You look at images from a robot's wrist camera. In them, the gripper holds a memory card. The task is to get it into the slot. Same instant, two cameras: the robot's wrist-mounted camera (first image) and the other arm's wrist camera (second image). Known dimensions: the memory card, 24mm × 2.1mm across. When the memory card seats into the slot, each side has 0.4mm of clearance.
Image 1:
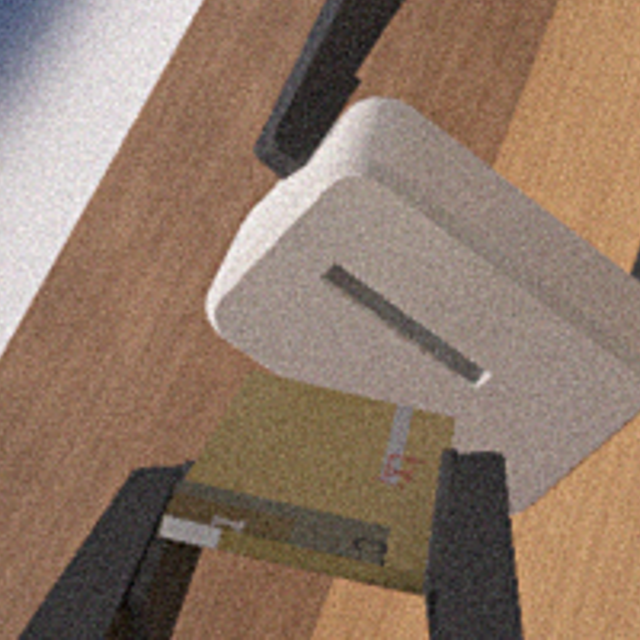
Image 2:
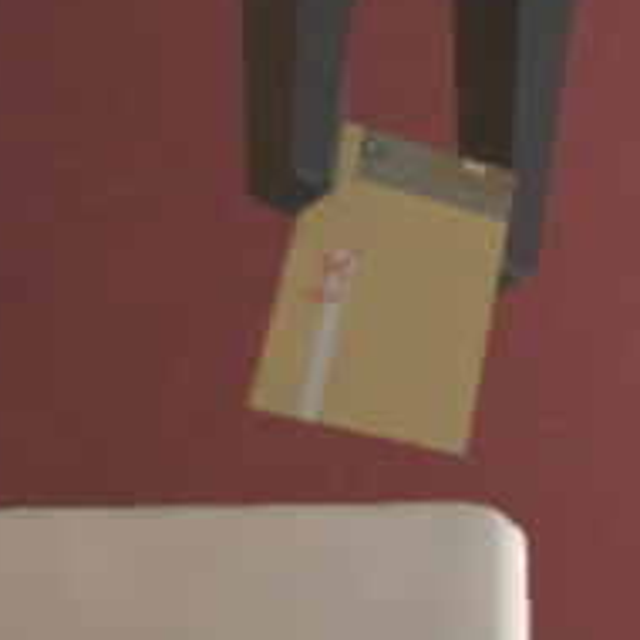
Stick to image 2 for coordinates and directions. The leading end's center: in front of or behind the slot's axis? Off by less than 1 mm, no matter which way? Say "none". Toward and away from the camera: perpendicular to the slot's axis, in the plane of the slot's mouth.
none

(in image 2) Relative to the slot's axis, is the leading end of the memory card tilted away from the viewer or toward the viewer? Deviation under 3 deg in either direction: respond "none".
Away

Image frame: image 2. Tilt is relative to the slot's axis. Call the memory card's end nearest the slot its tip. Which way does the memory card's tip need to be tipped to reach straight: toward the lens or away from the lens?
Toward the lens, by 21°.

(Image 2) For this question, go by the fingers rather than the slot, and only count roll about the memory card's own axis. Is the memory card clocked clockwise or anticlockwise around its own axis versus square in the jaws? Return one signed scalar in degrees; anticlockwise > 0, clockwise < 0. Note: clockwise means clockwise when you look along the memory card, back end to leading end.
-17

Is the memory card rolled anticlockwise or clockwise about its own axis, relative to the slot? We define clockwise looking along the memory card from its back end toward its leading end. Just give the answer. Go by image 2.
Anticlockwise

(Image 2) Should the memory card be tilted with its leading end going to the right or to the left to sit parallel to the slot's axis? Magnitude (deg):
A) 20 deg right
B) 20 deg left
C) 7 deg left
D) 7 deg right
D

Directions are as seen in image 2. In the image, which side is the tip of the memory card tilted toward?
Left

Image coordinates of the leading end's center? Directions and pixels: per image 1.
(351, 402)

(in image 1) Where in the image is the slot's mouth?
(406, 327)

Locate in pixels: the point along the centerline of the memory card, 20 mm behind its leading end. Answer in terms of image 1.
(321, 488)

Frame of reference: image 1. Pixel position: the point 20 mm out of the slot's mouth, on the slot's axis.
(374, 455)

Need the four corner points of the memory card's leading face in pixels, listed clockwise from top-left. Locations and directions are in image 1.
(251, 368), (455, 417), (451, 435), (246, 387)

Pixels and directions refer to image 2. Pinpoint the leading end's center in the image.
(358, 430)

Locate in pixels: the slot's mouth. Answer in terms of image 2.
(303, 565)

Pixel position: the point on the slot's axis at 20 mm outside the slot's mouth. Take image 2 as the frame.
(326, 374)

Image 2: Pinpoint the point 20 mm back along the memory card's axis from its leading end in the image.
(399, 247)

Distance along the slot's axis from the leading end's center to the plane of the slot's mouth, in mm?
14 mm

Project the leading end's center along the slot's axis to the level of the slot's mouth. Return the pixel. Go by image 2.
(345, 569)

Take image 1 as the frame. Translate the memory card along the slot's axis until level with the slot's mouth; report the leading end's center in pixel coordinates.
(376, 316)
